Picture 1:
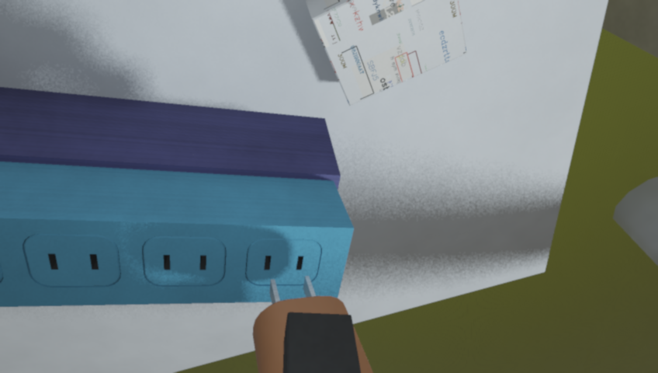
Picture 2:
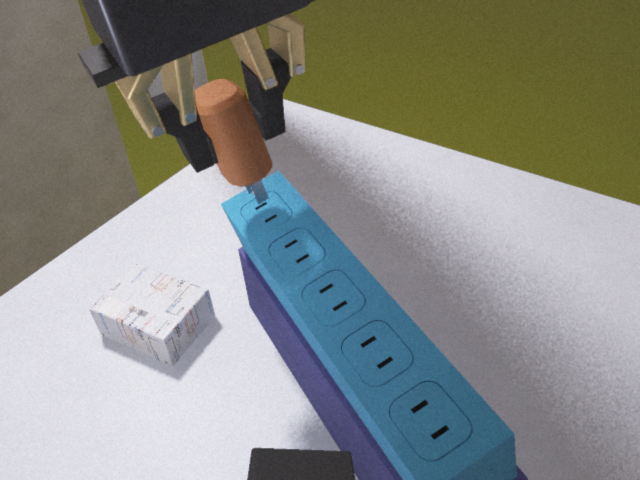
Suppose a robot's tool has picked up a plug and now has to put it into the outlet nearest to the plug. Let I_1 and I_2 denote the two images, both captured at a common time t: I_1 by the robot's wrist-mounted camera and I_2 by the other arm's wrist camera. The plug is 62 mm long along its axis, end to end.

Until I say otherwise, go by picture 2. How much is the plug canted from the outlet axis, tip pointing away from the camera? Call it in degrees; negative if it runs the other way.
-6
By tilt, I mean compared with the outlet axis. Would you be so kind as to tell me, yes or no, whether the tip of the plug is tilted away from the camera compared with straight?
No
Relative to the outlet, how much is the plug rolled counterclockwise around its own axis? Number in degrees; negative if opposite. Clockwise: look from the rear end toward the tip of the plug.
2
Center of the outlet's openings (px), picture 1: (283, 263)
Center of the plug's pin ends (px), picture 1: (289, 283)
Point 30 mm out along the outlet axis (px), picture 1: (292, 322)
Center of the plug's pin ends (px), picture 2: (258, 196)
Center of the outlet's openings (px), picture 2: (265, 212)
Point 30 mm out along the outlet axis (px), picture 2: (247, 170)
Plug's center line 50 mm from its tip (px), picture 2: (223, 114)
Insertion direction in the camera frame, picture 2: [0.26, 0.65, 0.71]
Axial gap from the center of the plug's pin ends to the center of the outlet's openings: 11 mm
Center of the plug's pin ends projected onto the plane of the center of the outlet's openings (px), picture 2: (265, 211)
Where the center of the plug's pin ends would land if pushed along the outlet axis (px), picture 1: (286, 263)
